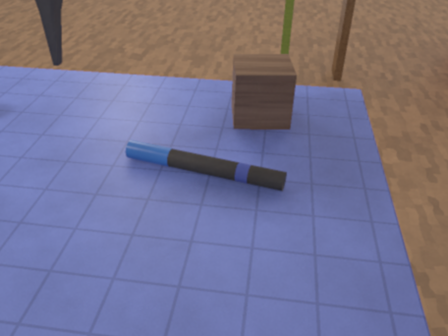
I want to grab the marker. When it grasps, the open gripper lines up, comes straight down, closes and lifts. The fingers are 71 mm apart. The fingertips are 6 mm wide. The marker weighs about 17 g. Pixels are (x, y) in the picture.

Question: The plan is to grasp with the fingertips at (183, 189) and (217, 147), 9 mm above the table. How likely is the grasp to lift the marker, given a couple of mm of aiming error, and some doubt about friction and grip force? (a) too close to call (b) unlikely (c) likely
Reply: c
